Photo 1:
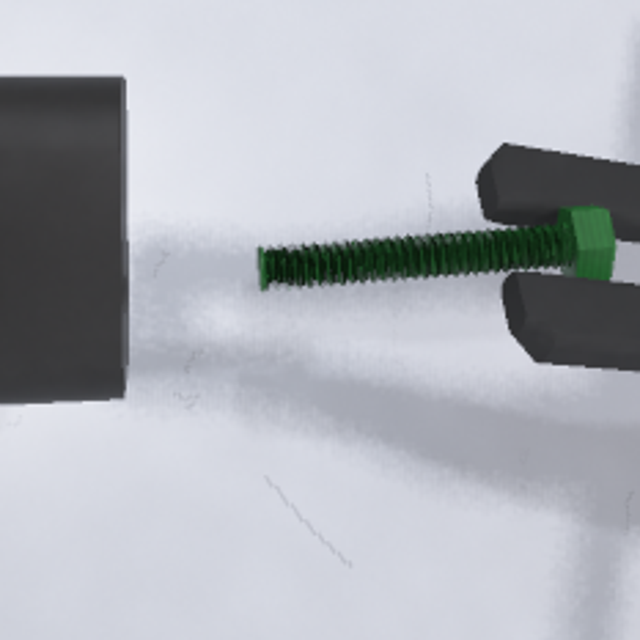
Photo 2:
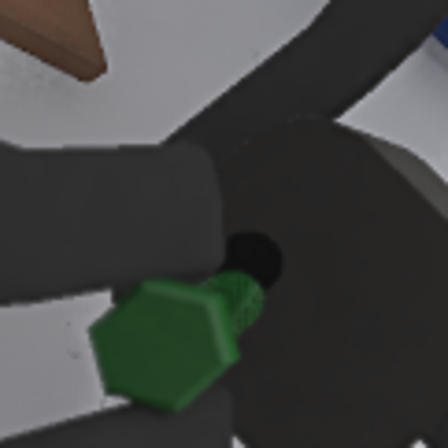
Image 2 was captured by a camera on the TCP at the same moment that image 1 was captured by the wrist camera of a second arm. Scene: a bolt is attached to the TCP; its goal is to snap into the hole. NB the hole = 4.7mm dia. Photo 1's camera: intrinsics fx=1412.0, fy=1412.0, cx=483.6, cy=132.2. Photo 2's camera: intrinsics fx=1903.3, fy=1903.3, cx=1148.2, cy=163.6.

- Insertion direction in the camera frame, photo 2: [-0.30, 0.02, 0.95]
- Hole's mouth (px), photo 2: (248, 263)
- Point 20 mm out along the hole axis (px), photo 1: (376, 291)
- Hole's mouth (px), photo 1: (126, 299)
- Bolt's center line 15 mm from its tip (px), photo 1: (438, 255)
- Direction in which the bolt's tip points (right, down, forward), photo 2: [-0.33, -0.01, 0.95]
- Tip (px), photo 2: (232, 300)
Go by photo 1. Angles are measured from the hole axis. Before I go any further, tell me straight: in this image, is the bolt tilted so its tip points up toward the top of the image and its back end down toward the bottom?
No
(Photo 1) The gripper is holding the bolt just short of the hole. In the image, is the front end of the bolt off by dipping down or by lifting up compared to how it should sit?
down
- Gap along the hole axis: 10.5 mm
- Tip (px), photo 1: (258, 269)
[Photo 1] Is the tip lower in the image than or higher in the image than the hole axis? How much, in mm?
2.1 mm higher
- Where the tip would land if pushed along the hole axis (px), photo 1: (126, 273)
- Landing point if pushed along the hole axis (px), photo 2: (255, 293)
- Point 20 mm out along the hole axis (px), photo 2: (198, 272)
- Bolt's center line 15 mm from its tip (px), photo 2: (199, 321)
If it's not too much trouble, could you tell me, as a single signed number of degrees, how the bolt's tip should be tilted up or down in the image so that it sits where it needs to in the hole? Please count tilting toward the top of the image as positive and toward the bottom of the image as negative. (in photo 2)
-2°
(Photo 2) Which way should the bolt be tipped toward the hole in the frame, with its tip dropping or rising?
dropping
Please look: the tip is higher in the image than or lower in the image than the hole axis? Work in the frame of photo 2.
Lower
